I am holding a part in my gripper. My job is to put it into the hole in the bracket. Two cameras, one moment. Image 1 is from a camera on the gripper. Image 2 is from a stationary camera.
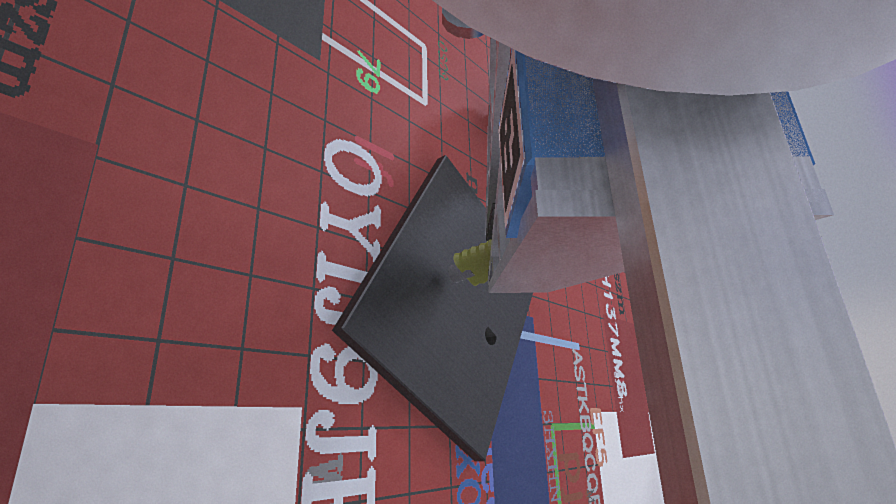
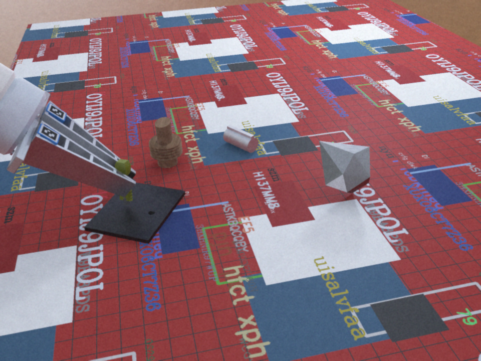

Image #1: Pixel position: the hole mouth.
(490, 335)
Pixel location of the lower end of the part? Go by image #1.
(453, 274)
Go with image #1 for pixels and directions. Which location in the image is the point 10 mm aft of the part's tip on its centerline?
(480, 264)
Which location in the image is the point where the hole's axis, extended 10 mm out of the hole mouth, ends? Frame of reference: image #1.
(516, 331)
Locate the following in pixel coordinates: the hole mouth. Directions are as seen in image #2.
(151, 212)
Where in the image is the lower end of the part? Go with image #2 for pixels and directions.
(126, 203)
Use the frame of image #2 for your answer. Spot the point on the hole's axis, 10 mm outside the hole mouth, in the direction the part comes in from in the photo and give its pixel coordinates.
(150, 203)
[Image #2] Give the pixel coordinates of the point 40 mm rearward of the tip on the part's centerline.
(122, 164)
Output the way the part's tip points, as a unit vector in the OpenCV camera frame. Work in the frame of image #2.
[-0.01, 0.89, 0.46]
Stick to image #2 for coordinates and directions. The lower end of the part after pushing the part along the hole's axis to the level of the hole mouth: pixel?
(127, 206)
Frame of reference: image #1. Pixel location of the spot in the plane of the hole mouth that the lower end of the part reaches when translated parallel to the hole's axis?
(446, 276)
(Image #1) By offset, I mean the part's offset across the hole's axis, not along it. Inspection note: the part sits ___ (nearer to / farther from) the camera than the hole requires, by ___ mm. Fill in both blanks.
Nearer to, 15.3 mm
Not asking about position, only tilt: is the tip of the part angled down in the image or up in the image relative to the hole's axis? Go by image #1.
down
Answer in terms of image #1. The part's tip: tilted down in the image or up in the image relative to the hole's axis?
down
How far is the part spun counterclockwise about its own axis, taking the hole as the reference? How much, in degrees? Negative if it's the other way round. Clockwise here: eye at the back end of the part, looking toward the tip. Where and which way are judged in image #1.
1
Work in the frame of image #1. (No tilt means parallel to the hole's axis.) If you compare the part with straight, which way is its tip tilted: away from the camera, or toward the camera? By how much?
Toward the camera, 5 degrees
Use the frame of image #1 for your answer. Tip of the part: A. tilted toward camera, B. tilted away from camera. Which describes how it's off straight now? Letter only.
A
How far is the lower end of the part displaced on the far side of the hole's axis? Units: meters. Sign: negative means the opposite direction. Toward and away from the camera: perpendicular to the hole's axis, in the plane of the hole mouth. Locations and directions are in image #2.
0.0166
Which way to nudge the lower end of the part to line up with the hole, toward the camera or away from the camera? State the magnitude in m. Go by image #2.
toward, 0.0166 m
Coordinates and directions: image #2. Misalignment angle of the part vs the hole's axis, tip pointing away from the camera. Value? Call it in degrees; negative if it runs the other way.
-5
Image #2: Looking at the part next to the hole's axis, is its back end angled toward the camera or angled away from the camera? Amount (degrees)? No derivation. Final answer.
away, 5°
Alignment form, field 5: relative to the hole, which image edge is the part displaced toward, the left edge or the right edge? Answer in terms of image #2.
Left edge
